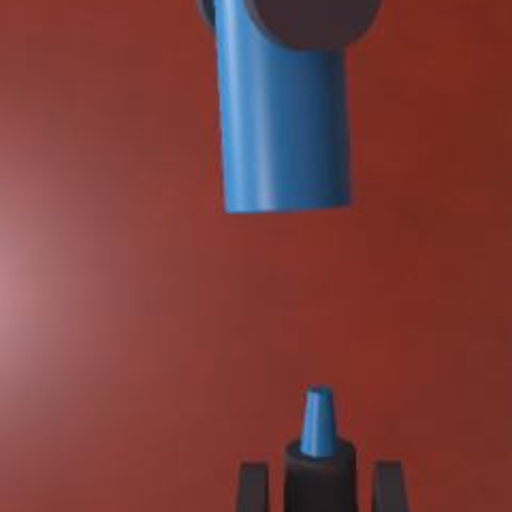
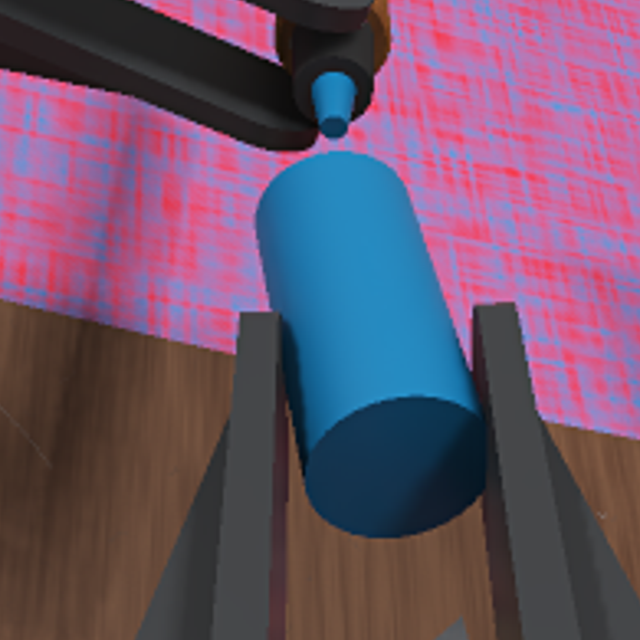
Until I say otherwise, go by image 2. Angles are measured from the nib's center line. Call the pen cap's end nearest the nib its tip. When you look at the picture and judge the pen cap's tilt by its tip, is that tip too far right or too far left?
The tip is too far left.
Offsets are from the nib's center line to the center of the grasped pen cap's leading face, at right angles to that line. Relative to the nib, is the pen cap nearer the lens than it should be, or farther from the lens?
Nearer
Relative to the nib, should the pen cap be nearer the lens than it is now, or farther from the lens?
Farther
